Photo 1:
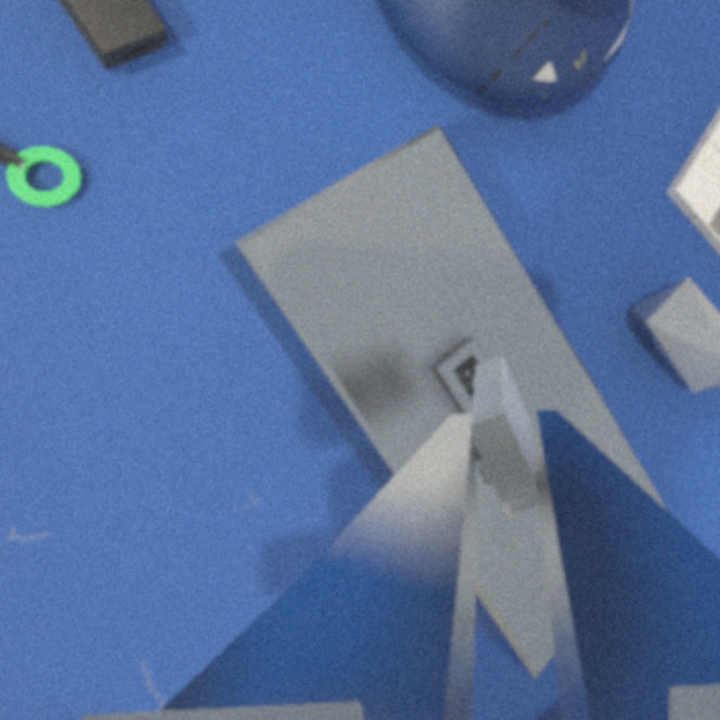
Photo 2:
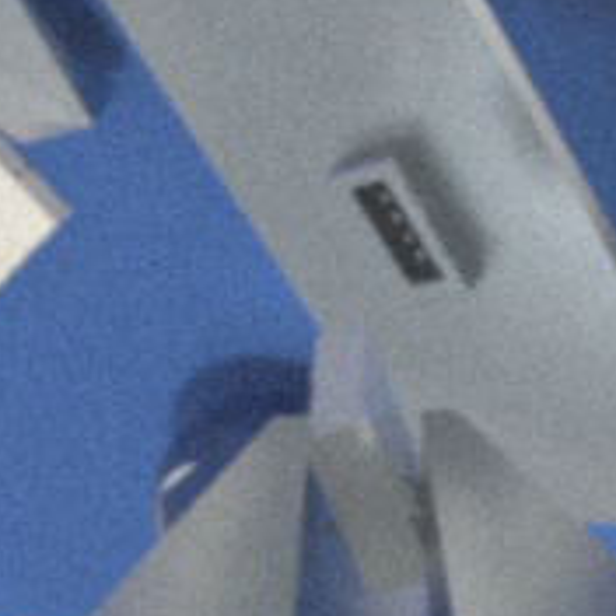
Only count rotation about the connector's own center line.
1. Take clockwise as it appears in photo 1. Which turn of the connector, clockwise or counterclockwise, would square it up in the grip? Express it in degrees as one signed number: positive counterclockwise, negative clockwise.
-19
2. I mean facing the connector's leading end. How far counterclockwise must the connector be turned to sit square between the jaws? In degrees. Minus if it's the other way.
19
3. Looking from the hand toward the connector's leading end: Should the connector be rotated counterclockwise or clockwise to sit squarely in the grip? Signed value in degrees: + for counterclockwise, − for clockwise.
-19
